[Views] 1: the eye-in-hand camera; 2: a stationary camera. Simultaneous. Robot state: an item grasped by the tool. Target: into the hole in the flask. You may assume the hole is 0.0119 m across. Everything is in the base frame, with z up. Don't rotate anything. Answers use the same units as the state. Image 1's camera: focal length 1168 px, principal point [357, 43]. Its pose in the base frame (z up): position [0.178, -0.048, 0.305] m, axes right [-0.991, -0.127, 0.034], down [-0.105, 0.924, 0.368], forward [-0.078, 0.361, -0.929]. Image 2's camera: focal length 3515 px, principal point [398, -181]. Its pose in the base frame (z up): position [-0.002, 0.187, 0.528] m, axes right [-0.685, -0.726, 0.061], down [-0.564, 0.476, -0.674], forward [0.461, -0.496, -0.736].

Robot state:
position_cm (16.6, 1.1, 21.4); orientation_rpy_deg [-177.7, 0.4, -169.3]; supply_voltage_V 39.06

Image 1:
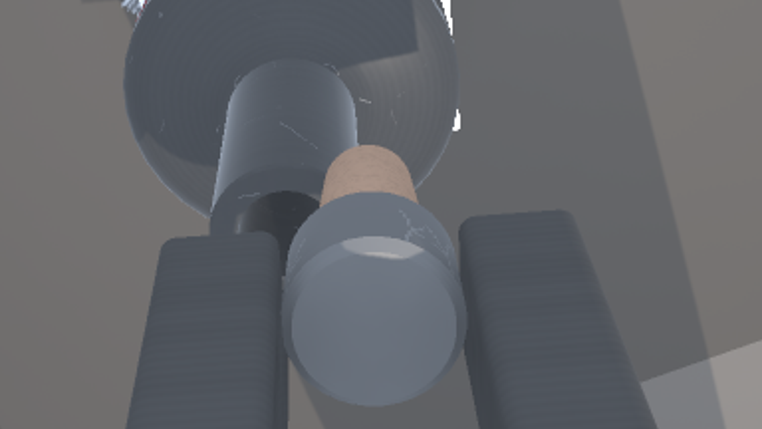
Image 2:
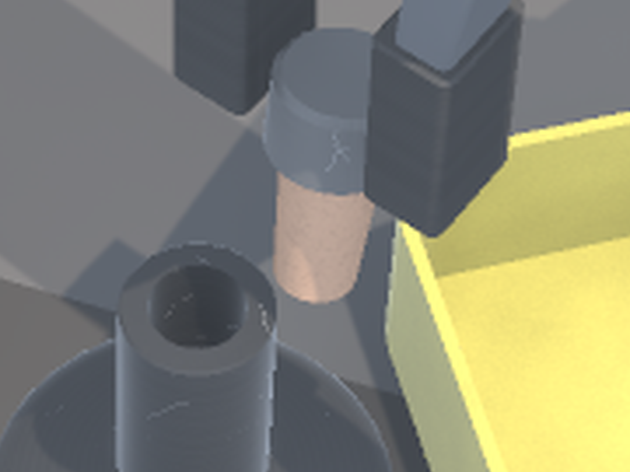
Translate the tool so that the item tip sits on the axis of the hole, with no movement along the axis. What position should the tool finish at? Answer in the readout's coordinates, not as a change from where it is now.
(17.4, 2.2, 21.4)
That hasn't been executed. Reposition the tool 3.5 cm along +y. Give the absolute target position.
(16.6, 4.6, 21.4)
